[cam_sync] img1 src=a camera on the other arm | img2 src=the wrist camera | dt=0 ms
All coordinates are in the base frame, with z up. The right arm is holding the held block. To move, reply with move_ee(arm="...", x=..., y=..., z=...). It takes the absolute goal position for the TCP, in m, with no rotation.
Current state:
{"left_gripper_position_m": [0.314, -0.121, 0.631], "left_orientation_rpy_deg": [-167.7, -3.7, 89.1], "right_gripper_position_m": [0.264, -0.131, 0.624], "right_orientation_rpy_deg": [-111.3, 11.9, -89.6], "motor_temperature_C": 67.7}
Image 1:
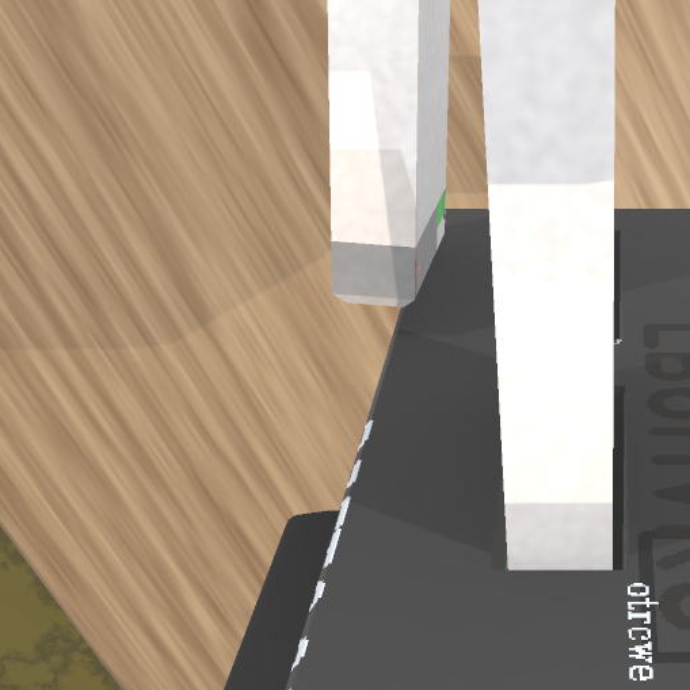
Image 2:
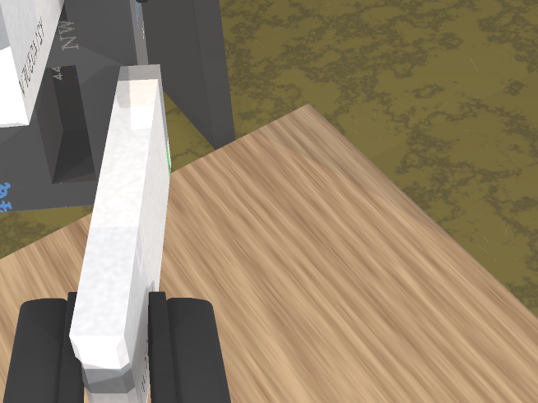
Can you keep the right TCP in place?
move_ee(arm="right", x=0.264, y=-0.131, z=0.624)

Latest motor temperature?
67.7 C
